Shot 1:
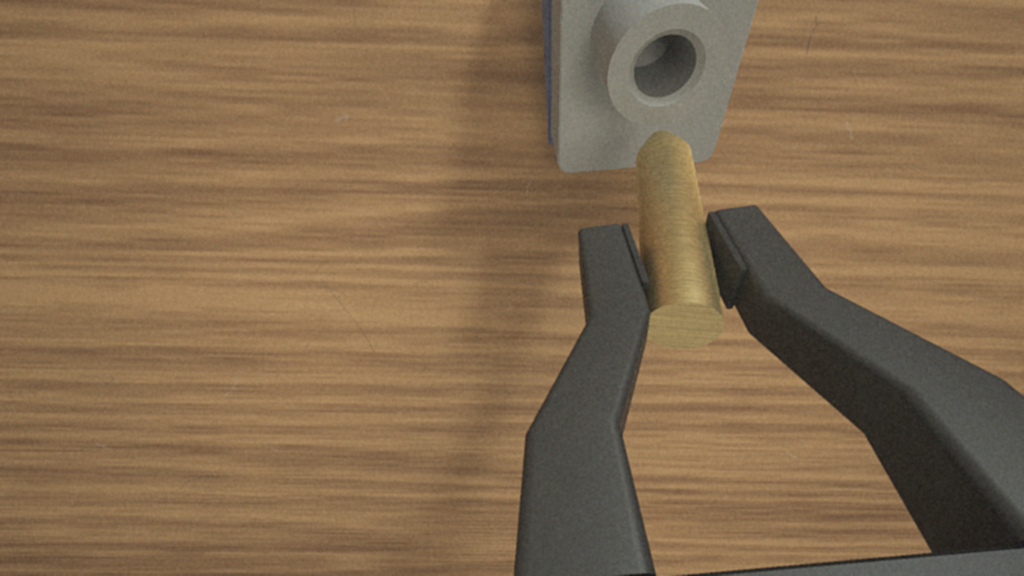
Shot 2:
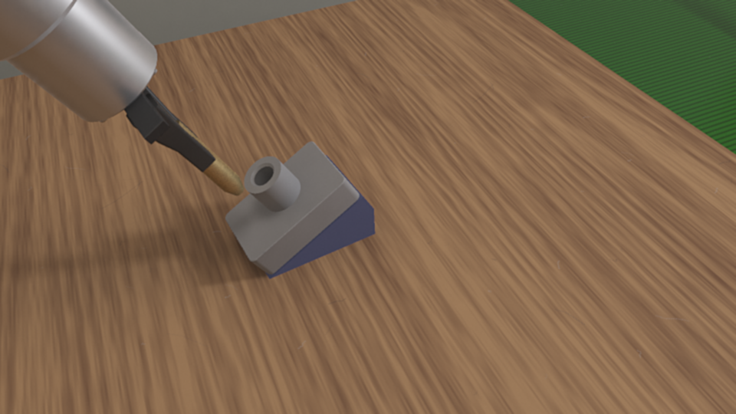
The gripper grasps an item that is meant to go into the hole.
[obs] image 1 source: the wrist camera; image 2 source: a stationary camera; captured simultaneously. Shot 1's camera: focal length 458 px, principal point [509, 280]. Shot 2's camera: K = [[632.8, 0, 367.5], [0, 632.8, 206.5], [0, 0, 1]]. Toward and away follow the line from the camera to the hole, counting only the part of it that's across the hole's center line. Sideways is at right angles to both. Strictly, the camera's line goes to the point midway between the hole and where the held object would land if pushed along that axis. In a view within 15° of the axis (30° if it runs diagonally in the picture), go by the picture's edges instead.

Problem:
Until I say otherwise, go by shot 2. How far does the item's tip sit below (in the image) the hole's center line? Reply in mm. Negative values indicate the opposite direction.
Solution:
+19.3
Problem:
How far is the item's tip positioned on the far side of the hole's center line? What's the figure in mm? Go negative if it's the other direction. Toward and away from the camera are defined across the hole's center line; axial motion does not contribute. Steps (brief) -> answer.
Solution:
Shot 2: leading end at [239, 191], hole at [262, 174]
Shot 1: leading end at [661, 142], hole at [666, 70]
Let g be the gap along the axis, d the offset away from shot 2's camera, and s the offset downward in shot 2
s ≈ 19.3 mm
In shot 2 it looks 3.1 mm out along the axis: 0.77 g + 0.64 d - 0.02 s = 3.1
In shot 1 it looks 14.9 mm out along the axis: 0.49 g - 0.47 d + 0.74 s = 14.9
Solving: g = 3.0 mm, d = 1.8 mm
Answer: +1.8
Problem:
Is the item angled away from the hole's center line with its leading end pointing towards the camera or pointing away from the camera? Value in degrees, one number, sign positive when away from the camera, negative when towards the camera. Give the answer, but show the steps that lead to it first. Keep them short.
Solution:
If it were straight, the item would be seen about 50° from end-on
It's seen about 63° from end-on
Its rear end leans 63 - 50 = 13° away from the camera, so its leading end points towards the camera
Answer: -13
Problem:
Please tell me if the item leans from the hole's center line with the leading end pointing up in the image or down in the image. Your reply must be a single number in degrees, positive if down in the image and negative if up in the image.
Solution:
+1
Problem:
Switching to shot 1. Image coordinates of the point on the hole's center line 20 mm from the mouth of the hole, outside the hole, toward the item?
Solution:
[691, 105]
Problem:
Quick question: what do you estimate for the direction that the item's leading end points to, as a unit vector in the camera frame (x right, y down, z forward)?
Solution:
[0.16, -0.74, 0.66]
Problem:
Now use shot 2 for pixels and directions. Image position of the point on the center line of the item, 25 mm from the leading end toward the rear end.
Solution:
[215, 169]
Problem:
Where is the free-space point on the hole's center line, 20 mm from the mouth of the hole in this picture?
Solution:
[245, 158]
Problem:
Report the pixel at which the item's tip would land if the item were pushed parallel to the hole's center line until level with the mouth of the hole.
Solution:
[242, 193]
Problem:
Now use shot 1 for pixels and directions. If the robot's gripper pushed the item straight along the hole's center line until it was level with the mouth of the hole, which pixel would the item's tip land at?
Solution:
[658, 137]
